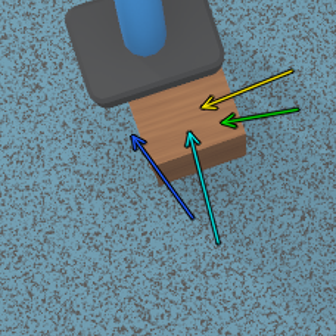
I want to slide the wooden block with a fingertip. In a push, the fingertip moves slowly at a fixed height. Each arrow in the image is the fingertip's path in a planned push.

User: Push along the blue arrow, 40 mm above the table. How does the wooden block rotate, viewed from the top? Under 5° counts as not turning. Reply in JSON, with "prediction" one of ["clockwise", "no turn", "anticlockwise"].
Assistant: {"prediction": "clockwise"}
